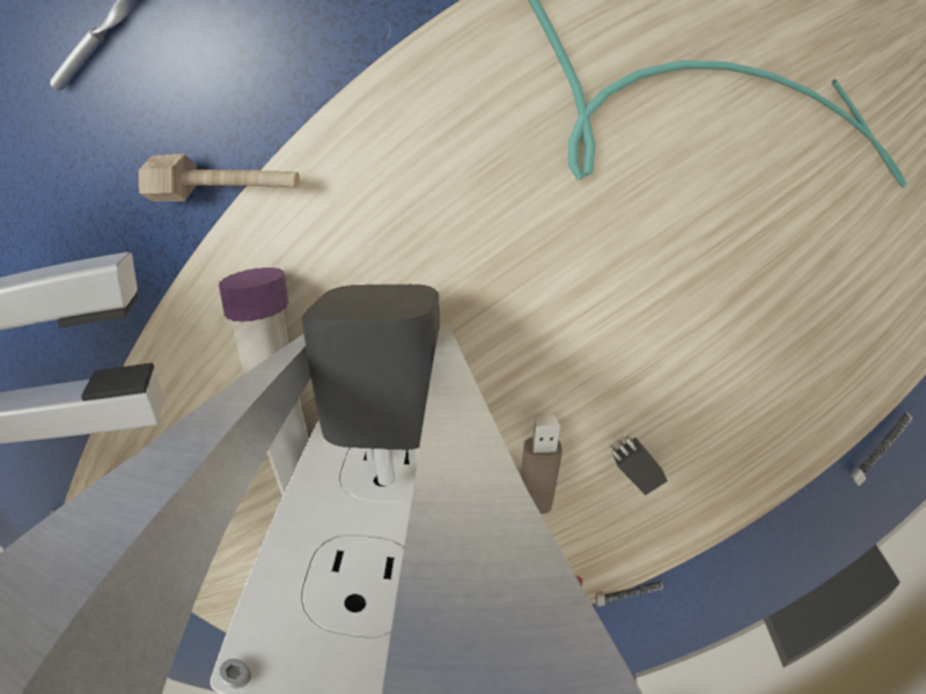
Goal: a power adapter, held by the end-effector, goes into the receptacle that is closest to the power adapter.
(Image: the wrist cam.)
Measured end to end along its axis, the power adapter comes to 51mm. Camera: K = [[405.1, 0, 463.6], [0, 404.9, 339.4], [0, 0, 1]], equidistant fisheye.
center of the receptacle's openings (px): (385, 466)
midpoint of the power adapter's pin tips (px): (390, 467)
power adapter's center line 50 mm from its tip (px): (373, 302)
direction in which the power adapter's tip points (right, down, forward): [-0.01, 0.92, 0.39]
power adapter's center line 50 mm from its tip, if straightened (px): (384, 307)
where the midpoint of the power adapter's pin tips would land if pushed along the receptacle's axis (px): (390, 474)
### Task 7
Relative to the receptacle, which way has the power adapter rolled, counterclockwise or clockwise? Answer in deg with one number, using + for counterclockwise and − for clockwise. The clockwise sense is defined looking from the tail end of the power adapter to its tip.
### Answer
+1
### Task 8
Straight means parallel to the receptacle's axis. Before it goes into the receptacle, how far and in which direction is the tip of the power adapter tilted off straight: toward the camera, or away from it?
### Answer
4° toward the camera
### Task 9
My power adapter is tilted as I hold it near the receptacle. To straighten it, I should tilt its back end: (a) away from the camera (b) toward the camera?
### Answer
b
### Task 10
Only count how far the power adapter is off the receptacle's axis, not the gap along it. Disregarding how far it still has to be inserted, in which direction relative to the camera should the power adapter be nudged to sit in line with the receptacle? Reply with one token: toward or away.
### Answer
away
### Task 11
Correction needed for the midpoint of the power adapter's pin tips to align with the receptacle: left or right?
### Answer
left
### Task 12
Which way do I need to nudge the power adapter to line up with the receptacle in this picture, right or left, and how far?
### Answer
Left, 1.5 mm
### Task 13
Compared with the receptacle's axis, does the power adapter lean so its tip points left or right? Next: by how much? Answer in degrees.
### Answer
right, 3°
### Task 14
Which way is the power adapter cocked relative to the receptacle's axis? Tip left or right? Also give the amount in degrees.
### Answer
right, 3°
